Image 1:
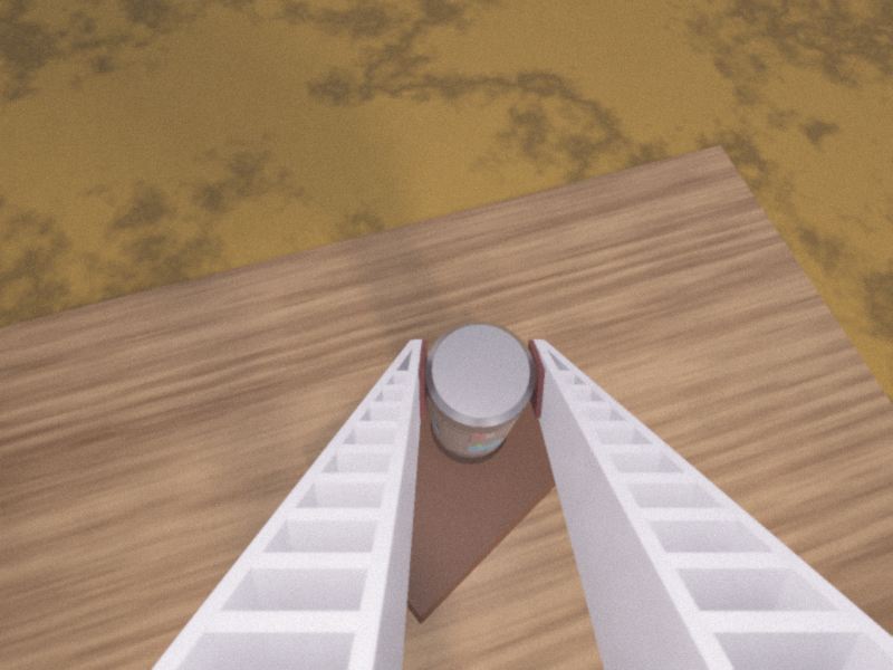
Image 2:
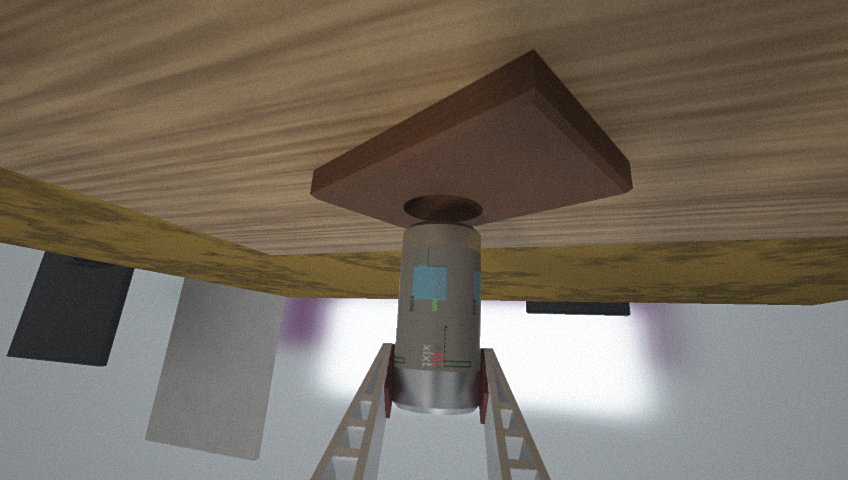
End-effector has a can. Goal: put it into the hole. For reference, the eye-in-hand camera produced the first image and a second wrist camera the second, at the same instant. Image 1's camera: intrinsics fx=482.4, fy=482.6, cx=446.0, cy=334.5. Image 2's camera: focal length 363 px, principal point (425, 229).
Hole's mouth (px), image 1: (469, 424)
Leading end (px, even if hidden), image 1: (470, 418)
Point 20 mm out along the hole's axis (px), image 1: (471, 413)
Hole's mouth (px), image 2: (442, 210)
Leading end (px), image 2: (442, 231)
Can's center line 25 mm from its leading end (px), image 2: (439, 294)
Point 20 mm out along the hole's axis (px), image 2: (441, 258)
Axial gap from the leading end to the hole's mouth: 8.8 mm
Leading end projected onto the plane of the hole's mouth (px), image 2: (442, 210)
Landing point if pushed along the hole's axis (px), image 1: (469, 423)

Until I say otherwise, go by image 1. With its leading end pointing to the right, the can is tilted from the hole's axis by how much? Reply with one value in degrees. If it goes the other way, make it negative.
0

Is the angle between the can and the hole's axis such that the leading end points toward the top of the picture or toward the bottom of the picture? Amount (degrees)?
0°

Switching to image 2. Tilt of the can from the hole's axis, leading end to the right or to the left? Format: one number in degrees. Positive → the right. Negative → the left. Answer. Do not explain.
0
